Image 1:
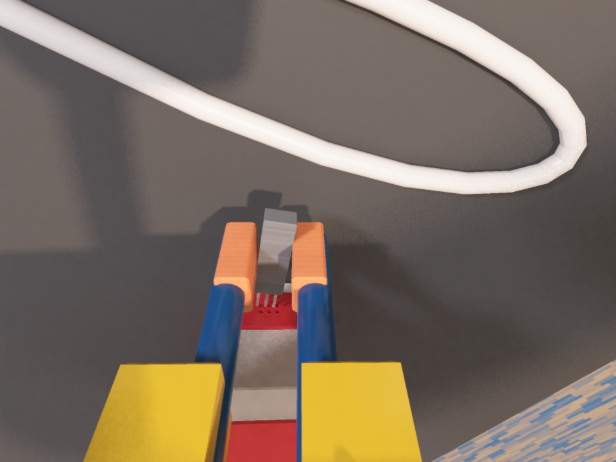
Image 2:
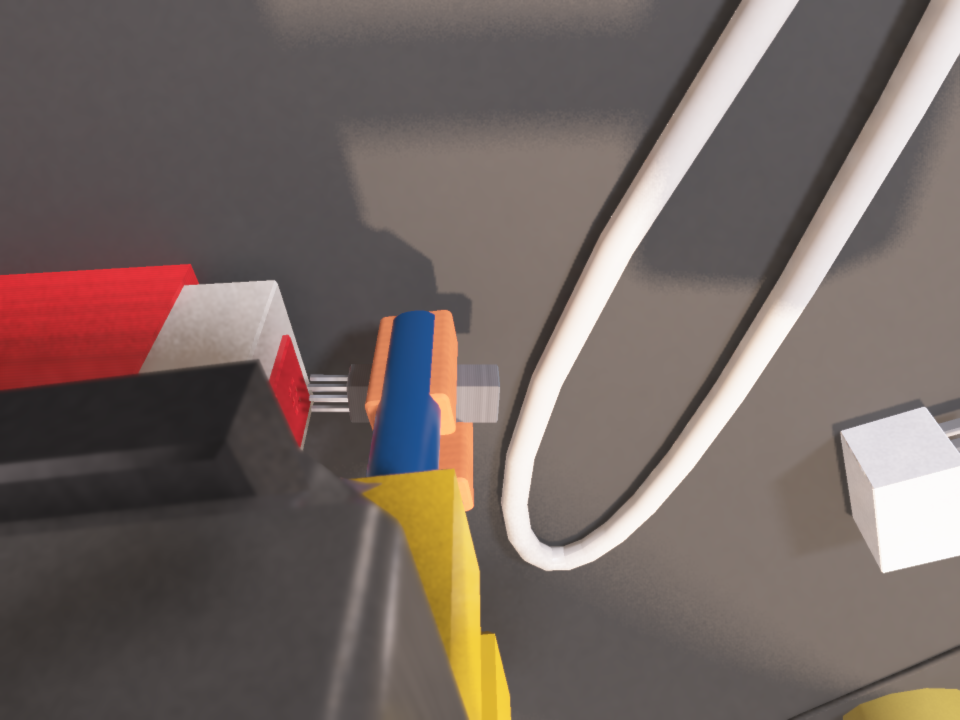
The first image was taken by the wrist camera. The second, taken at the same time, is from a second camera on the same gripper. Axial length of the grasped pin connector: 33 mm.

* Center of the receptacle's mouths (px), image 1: (269, 308)
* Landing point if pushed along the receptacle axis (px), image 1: (265, 309)
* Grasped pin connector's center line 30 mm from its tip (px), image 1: (279, 226)
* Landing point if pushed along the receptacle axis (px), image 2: (292, 394)
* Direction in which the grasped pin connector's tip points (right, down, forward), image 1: [-0.18, 0.78, 0.60]
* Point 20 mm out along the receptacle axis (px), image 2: (405, 390)
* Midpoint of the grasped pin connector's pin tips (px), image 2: (311, 393)

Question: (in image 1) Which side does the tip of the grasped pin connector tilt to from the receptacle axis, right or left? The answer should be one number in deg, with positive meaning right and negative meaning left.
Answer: -5
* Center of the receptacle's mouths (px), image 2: (294, 396)
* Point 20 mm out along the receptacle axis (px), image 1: (272, 261)

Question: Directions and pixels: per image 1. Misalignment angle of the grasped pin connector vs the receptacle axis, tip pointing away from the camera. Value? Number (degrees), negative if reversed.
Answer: -1
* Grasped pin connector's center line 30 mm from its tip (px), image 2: (479, 393)

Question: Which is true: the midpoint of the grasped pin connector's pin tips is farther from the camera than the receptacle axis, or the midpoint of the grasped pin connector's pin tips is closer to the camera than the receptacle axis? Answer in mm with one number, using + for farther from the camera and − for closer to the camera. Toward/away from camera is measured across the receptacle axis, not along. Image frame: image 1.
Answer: -1
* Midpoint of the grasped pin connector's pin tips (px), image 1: (265, 302)

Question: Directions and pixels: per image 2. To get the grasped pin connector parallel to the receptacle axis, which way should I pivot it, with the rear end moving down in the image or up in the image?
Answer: Up

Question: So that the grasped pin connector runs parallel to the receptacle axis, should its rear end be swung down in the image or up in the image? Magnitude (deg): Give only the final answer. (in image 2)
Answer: Up, 3°
